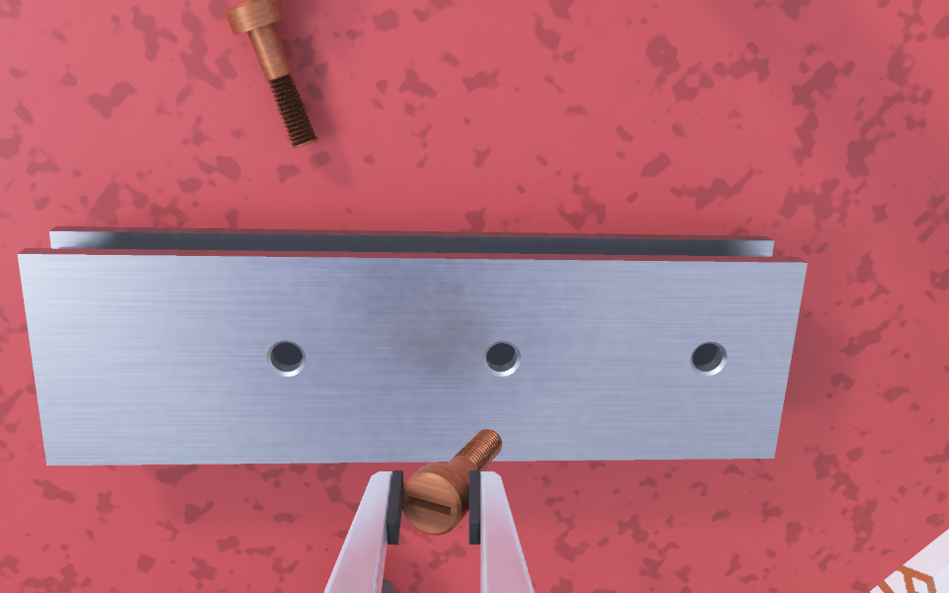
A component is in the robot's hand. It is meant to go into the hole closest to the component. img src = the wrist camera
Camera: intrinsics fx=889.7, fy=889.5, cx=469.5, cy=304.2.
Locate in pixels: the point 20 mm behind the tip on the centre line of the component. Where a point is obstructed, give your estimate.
(452, 481)

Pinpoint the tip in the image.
(489, 442)

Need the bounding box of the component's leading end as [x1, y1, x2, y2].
[475, 428, 502, 455]

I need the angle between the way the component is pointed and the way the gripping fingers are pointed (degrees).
24

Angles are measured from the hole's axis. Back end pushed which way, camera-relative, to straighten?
Away from the camera.

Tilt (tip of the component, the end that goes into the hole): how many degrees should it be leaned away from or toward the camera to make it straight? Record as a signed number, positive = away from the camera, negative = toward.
-13°

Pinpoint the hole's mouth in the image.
(502, 358)

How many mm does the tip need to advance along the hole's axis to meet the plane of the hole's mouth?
20.2 mm

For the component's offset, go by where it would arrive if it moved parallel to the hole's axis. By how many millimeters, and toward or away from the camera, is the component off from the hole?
8.0 mm away from the camera.

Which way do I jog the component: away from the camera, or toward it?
toward

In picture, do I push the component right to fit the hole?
Yes

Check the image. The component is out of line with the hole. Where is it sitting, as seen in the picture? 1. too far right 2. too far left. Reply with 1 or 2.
2

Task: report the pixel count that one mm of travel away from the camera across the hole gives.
4.2

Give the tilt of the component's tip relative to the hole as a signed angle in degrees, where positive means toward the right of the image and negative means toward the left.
+23°

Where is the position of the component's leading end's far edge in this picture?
(491, 455)
